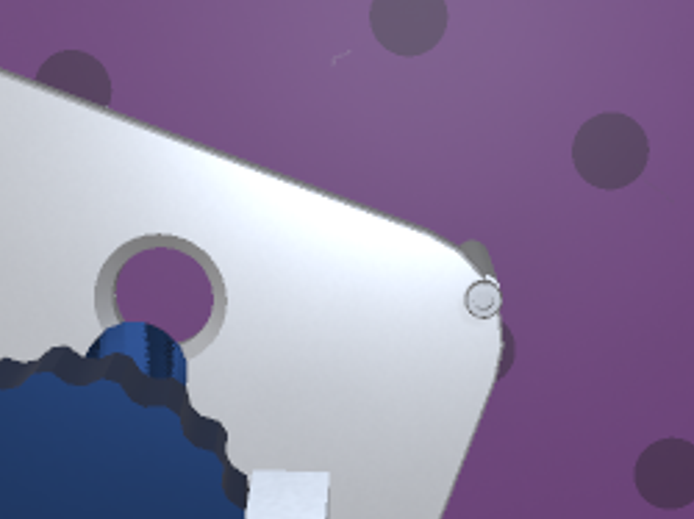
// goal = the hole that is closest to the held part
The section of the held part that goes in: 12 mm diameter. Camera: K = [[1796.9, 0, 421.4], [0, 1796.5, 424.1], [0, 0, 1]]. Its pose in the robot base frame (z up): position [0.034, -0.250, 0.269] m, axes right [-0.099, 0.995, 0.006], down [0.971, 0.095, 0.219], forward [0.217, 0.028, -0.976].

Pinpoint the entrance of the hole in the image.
(160, 300)
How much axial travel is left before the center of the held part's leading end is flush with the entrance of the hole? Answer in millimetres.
Unclear when looking along the axis: roughly 26 to 51 mm. A side view would help.
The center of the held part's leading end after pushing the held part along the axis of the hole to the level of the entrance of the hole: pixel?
(171, 326)
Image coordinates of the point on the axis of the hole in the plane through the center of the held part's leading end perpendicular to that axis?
(123, 341)
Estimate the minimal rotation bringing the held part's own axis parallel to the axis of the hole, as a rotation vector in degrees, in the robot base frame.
[4, 0, 0]
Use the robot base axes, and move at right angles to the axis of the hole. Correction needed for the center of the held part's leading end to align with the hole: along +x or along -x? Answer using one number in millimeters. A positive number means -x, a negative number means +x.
3.3
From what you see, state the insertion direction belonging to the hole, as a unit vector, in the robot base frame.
[0.00, 0.00, -1.00]
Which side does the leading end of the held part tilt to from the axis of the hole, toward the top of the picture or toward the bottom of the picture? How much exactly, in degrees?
0°
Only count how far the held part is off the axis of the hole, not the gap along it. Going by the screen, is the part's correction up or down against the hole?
The correction is up on the screen.
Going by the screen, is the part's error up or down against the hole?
The error is down on the screen.
